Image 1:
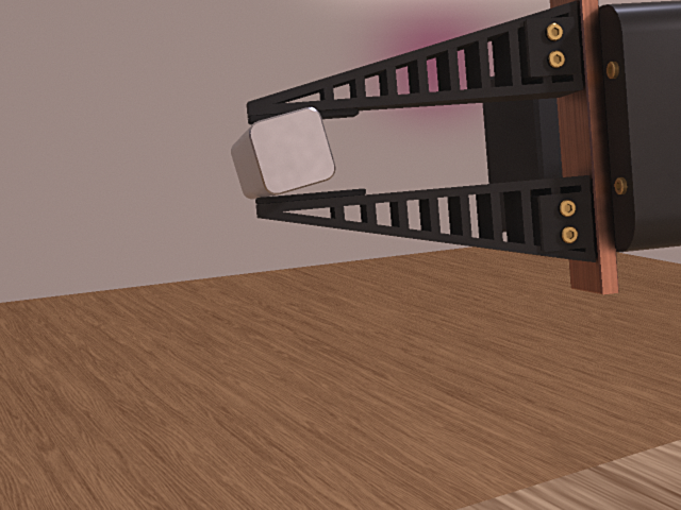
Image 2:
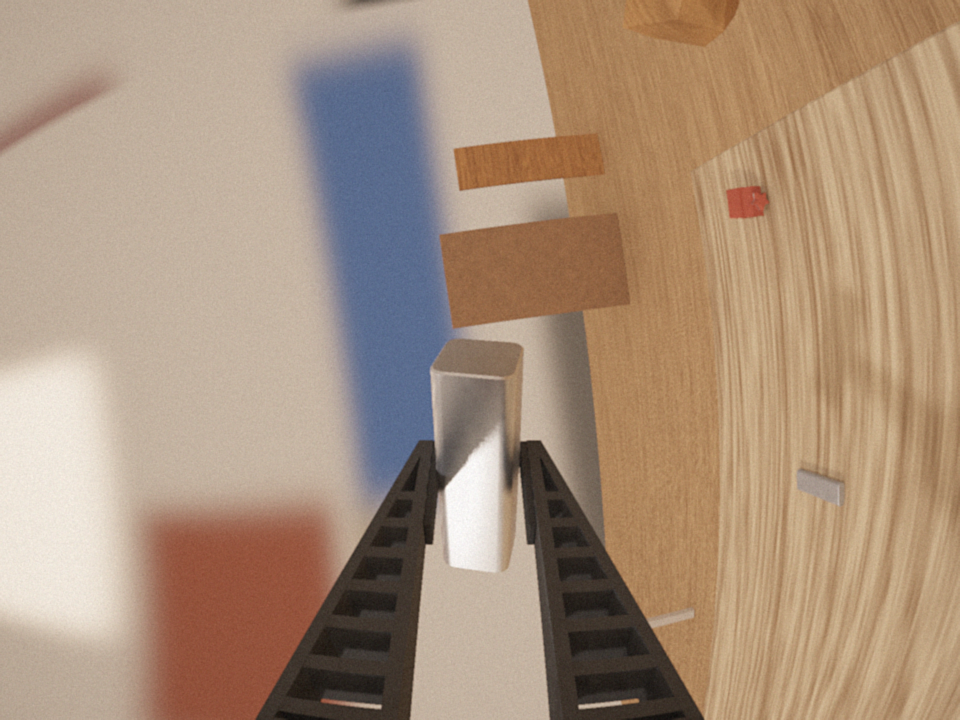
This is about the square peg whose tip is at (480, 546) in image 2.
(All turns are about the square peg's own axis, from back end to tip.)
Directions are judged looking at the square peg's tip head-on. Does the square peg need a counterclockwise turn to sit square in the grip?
No
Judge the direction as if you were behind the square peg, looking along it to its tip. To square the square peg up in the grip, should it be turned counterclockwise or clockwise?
Counterclockwise
